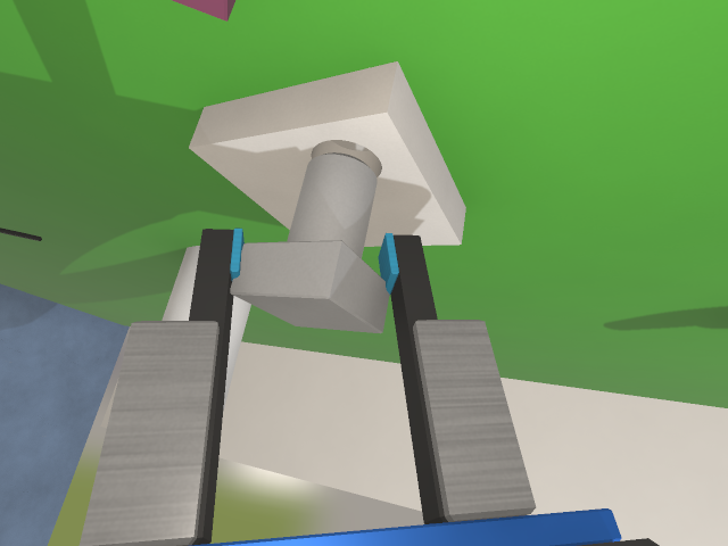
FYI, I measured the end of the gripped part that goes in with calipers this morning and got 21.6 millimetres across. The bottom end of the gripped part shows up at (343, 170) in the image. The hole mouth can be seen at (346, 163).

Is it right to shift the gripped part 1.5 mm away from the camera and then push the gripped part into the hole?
No. That move goes the wrong way. Shift the gripped part 1.5 mm toward the camera. Then slide it straight in.
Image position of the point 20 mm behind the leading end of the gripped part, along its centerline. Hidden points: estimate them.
(329, 229)
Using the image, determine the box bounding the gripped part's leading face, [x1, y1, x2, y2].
[315, 152, 371, 186]
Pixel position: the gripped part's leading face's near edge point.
(347, 154)
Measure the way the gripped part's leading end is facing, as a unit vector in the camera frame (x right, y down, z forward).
[0.19, -0.93, 0.32]
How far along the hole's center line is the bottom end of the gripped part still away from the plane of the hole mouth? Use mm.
1.8 mm
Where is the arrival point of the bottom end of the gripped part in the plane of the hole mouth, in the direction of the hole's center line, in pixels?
(344, 165)
